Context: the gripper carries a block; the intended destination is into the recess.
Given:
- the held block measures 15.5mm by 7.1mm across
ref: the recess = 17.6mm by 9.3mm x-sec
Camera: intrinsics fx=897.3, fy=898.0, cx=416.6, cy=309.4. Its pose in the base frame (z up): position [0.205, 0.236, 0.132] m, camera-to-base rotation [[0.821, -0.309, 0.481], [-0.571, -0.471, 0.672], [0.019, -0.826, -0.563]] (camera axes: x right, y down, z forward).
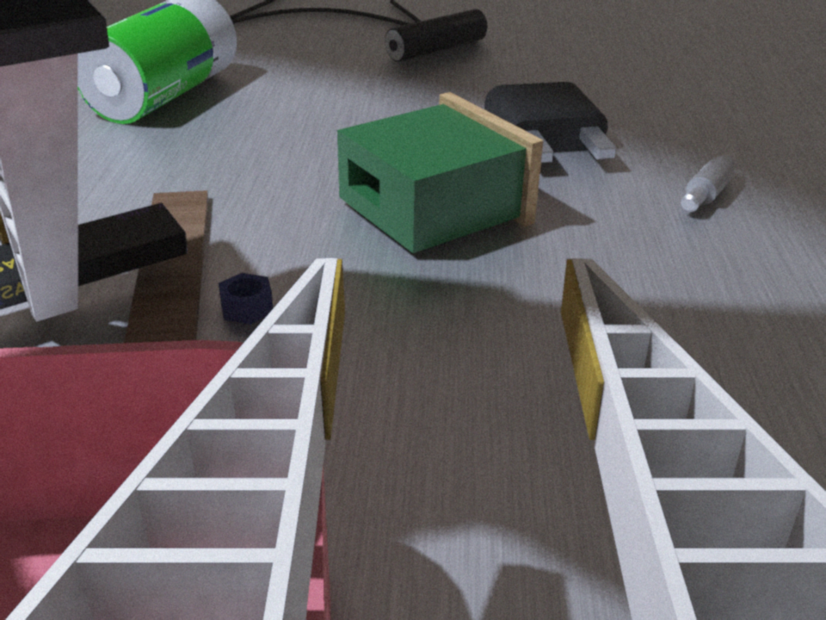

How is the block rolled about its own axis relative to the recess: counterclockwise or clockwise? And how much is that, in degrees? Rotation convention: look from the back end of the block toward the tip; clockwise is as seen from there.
7 deg clockwise

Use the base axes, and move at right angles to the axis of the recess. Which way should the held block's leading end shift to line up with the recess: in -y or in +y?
-y

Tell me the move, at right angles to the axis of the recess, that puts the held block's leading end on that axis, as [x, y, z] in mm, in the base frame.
[0.0, -3.9, -0.3]

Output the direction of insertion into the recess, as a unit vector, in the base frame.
[1.00, 0.00, 0.00]

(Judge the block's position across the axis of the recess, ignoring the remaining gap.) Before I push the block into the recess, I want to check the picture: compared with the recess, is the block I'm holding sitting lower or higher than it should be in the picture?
higher

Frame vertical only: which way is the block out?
Toward the top

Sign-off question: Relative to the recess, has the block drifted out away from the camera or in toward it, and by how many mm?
Out away from the camera, 3.2 mm

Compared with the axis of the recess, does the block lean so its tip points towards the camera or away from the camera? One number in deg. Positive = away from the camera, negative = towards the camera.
0

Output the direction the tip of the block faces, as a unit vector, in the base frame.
[1.00, 0.00, 0.00]

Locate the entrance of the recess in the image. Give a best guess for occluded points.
(363, 183)

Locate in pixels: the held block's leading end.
(175, 227)

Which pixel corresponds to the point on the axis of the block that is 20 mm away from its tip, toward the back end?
(101, 248)

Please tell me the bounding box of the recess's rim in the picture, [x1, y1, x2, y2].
[347, 157, 379, 208]

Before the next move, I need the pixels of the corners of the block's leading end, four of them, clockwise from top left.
(162, 202), (186, 231), (188, 253), (164, 223)

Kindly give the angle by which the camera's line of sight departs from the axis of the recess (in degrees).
62

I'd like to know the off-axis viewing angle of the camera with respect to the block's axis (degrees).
74

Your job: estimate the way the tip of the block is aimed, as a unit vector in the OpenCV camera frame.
[0.82, -0.31, 0.48]

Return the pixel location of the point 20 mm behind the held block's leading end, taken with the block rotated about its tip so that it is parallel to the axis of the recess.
(101, 248)

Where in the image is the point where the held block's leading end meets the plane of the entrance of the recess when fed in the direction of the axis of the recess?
(356, 177)
